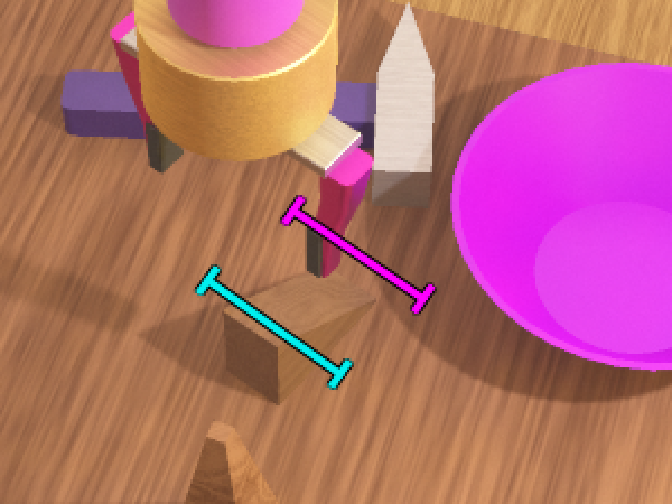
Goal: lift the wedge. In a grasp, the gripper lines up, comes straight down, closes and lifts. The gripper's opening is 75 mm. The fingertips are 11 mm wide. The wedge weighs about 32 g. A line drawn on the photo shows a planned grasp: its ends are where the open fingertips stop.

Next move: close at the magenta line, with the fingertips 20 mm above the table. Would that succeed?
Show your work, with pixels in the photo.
Open fingertips: (293, 210) and (423, 298)
Way in: clear.
Between the pads: nothing. They close 16 mm short of it.
Answer: No.
